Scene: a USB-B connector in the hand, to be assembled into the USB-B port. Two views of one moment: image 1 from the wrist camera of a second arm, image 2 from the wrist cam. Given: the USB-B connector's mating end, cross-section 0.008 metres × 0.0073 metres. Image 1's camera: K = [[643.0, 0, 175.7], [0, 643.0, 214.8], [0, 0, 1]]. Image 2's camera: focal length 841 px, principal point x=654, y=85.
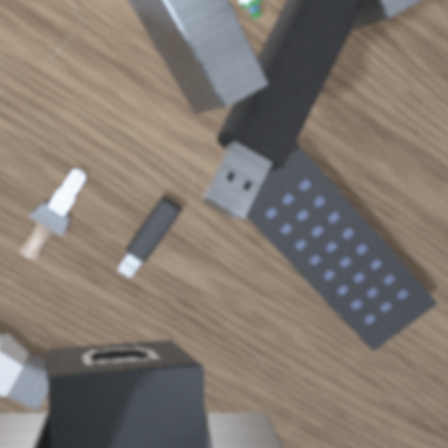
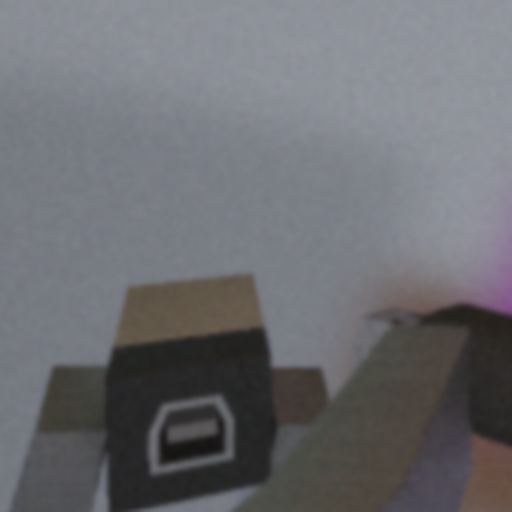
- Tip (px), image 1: x=220, y=209
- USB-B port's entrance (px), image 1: x=118, y=355
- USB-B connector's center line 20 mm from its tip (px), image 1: x=266, y=117
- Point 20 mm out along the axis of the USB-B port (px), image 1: x=114, y=223
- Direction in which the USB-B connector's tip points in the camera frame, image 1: [-0.45, 0.88, -0.13]
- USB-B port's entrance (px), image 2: x=192, y=433
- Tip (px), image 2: x=377, y=337
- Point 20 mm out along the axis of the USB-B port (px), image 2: x=191, y=501
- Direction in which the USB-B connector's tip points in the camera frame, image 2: [-0.85, -0.04, 0.52]
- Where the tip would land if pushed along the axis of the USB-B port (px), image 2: x=350, y=292
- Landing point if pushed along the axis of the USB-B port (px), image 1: x=224, y=327
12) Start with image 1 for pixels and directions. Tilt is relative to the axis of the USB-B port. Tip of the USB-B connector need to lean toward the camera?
No
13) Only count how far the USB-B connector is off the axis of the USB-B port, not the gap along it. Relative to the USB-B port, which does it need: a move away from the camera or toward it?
toward
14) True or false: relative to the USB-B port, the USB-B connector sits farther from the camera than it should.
True
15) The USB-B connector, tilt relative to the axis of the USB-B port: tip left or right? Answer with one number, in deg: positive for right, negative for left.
-29
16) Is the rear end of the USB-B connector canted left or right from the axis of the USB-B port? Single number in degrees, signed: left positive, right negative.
-29
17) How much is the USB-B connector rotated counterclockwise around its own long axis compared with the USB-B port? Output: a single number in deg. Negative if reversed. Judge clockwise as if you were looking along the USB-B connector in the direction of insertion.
-2
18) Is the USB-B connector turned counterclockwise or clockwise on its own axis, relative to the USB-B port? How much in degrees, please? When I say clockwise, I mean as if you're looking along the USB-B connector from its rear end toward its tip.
2° clockwise
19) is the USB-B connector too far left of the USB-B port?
no
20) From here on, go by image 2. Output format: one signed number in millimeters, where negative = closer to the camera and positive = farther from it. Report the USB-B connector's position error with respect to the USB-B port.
-14
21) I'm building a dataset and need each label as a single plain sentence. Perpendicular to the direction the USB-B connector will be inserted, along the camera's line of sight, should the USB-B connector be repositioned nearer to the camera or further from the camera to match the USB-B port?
It should be repositioned further from the camera.
